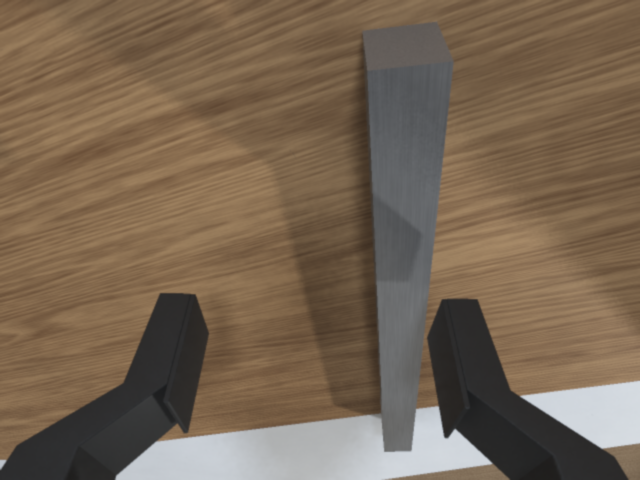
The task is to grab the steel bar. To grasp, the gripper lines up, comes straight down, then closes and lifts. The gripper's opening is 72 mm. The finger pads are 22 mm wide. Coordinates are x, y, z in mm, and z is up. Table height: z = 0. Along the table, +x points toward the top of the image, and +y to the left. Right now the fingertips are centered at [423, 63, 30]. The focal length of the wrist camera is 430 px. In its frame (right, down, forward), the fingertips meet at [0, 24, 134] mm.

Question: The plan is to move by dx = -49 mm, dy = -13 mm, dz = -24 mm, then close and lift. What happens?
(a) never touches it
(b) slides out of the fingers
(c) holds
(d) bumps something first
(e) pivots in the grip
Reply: c

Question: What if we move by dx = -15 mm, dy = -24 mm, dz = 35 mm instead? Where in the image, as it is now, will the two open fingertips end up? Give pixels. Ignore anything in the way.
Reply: [272, 448] and [527, 453]
